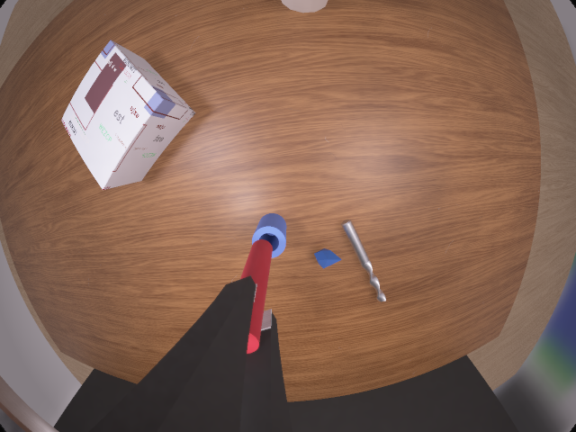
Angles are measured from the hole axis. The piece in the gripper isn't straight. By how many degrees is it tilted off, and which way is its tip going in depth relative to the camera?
2°, tip toward the camera
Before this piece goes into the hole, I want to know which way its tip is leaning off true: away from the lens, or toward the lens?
Toward the lens
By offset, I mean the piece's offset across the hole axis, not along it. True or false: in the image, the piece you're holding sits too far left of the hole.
True
